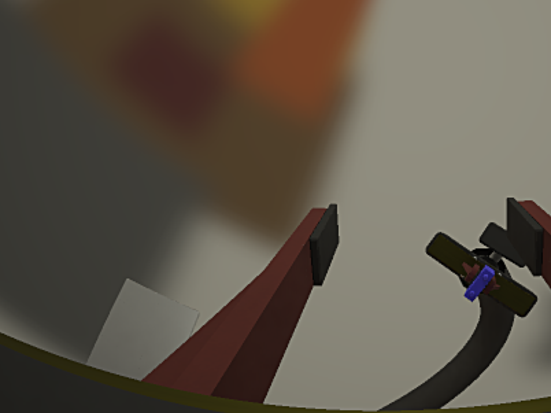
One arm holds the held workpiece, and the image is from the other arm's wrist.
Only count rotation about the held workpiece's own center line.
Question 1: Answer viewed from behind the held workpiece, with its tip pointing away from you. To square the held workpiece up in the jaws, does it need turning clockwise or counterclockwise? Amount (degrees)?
2° clockwise
